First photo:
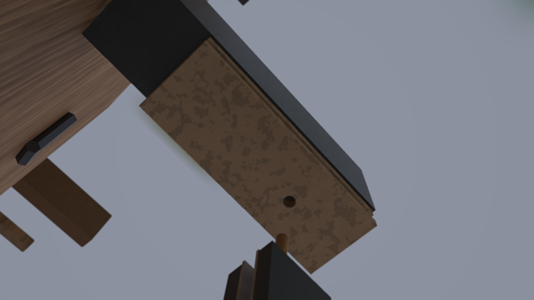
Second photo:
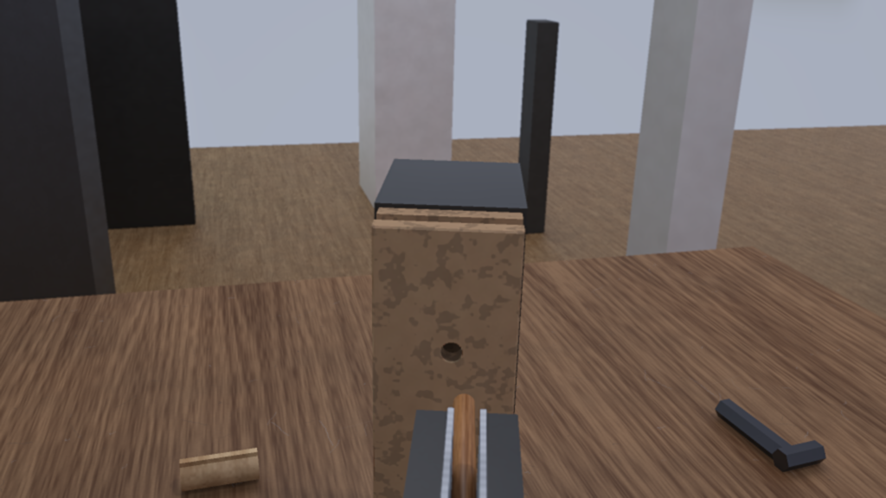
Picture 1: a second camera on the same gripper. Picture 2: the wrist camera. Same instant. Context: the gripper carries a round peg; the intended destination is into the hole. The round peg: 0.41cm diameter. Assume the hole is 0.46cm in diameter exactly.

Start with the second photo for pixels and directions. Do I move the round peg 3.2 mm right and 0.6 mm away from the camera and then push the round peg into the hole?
Not yet. That move goes the wrong way. Shift the round peg 3.2 mm left and 0.6 mm away from the camera. Then slide it straight in.
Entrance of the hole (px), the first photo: (289,201)
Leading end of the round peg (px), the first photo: (282,239)
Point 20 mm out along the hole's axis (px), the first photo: (288,229)
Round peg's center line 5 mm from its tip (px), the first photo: (281,247)
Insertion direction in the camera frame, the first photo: [0.05, -0.34, 0.94]
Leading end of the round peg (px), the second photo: (463,403)
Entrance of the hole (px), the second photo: (451,352)
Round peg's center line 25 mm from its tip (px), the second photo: (463,488)
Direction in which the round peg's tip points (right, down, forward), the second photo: [0.03, -0.37, 0.93]
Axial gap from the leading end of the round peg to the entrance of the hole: 21.3 mm
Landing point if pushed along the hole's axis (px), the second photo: (466,351)
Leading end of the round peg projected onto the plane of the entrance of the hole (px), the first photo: (283,208)
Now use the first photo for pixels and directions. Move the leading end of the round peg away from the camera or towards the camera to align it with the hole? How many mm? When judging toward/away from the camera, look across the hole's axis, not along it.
Towards, 2.6 mm
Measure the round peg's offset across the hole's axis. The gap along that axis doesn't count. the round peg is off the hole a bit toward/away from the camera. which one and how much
away, 2.6 mm
